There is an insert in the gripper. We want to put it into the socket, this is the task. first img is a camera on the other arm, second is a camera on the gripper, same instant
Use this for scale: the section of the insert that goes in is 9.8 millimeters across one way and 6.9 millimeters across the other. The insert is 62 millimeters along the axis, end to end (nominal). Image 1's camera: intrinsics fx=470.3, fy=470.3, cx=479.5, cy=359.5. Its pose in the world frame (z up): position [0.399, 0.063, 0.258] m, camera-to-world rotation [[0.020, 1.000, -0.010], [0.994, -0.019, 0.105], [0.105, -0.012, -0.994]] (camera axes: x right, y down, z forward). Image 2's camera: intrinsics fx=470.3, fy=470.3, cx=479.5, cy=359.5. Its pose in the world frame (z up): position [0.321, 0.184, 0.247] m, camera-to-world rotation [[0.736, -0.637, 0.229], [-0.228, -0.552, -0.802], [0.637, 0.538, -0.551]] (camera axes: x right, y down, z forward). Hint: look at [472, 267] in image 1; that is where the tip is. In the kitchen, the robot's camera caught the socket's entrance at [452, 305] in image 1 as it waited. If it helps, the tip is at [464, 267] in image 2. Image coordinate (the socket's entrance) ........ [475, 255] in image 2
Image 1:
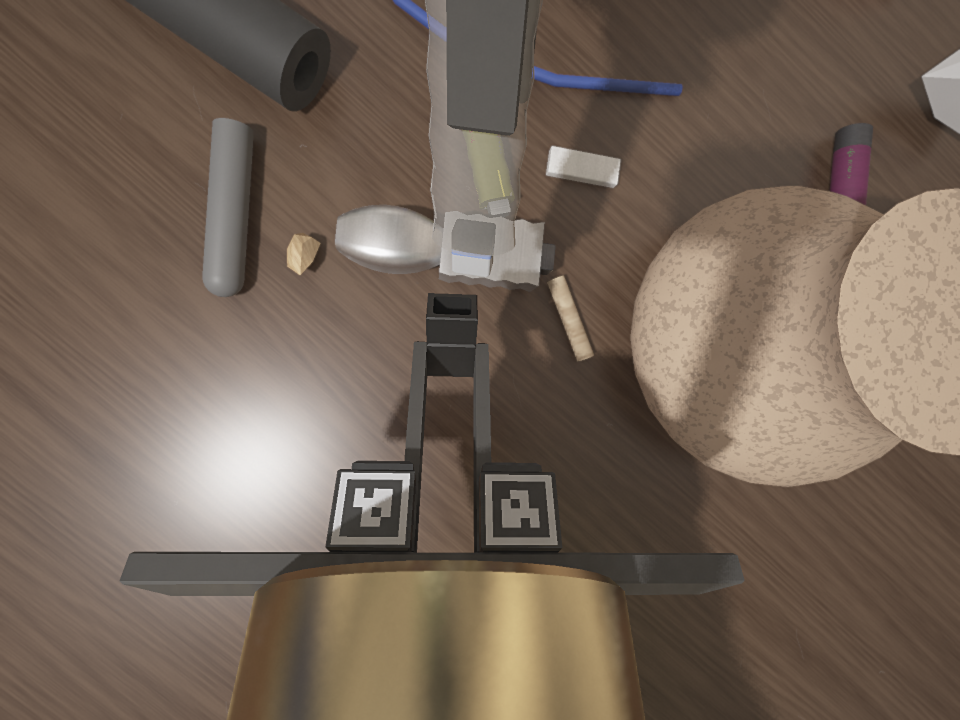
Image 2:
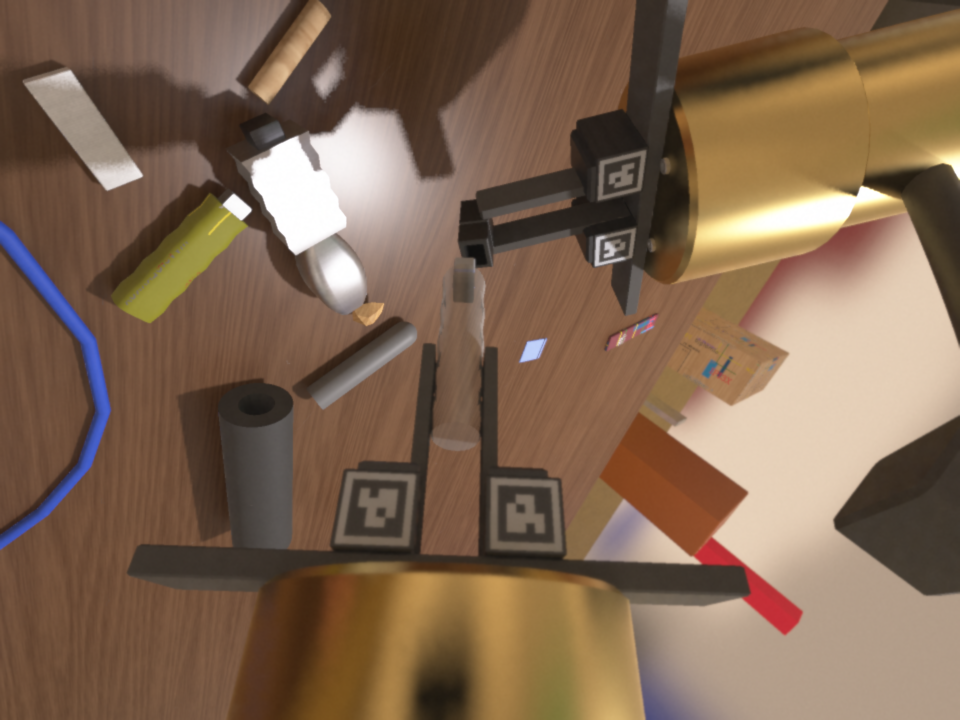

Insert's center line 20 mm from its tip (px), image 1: [475, 194]
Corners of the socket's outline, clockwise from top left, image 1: [433, 296], [471, 297], [471, 315], [432, 313]
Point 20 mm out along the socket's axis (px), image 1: [454, 240]
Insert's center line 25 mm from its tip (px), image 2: [461, 326]
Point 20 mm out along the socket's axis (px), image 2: [473, 297]
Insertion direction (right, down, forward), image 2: [0.03, -0.83, 0.56]
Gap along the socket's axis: 11 mm
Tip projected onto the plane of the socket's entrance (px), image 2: [466, 245]
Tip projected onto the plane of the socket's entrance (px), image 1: [470, 300]

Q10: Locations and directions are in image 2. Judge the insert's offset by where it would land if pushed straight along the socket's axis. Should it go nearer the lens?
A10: No

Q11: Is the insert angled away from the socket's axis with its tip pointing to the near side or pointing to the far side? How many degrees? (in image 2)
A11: 1.1° to the near side

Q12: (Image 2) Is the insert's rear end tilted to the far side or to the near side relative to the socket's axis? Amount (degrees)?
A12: 1.1° to the far side

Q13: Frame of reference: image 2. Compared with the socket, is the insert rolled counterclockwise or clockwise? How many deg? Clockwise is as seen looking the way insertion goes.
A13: 11.2° clockwise

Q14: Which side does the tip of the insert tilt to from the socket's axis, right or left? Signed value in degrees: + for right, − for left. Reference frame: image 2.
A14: -0.4

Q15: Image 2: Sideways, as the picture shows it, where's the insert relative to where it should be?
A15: Too far left

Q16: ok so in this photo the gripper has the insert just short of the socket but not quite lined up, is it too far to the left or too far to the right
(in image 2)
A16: too far to the left

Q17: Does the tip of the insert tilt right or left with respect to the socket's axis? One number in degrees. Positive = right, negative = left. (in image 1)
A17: 1.2
